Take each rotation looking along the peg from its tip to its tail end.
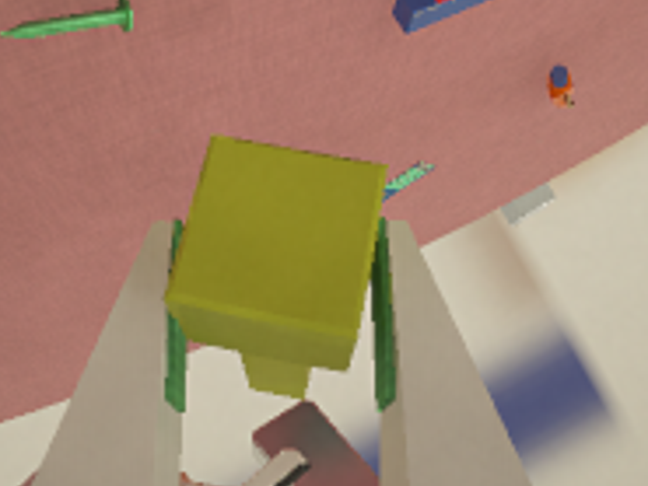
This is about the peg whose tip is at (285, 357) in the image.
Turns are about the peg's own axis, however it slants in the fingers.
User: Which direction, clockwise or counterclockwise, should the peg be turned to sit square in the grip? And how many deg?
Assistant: Clockwise, 12°

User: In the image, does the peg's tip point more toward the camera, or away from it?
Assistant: Away

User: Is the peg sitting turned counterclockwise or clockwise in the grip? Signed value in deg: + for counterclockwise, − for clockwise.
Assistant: +12
